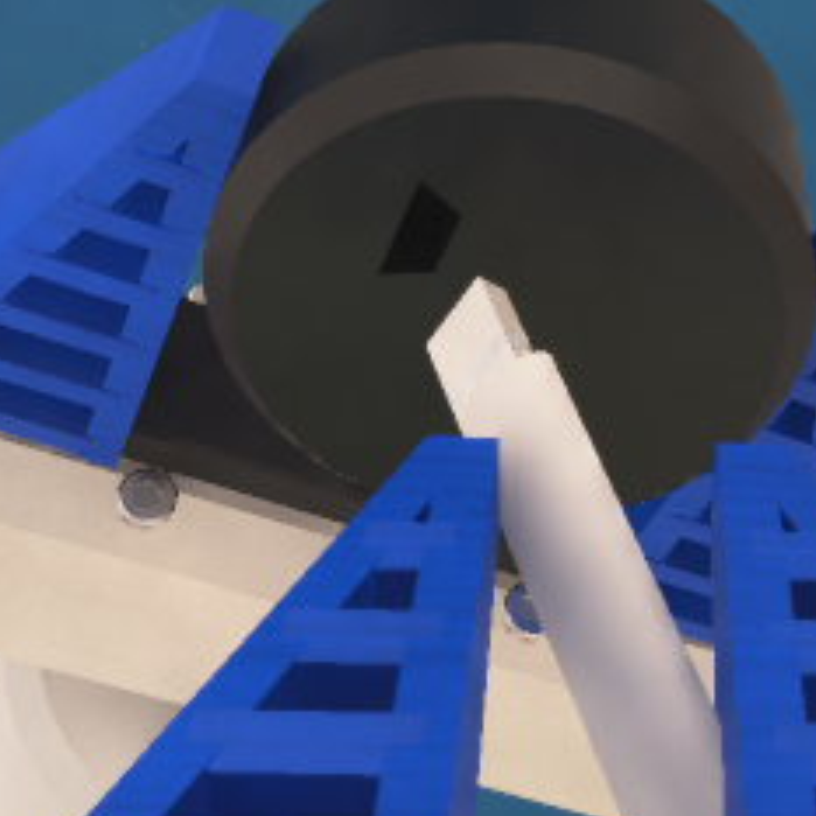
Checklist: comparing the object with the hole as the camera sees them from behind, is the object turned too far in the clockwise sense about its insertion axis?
Yes

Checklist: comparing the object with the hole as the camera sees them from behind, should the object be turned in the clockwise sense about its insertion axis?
No

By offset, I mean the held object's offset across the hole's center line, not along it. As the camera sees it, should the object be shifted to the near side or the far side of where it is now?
the near side

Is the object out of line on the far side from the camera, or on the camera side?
On the far side from the camera, 1 mm.

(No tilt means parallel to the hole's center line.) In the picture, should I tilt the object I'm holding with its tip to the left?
No

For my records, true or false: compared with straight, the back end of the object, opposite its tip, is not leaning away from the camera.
False

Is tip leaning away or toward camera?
toward

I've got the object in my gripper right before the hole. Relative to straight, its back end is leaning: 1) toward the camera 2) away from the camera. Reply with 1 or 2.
2

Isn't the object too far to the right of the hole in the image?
Yes

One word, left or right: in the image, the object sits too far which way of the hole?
right

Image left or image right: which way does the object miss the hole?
Image right
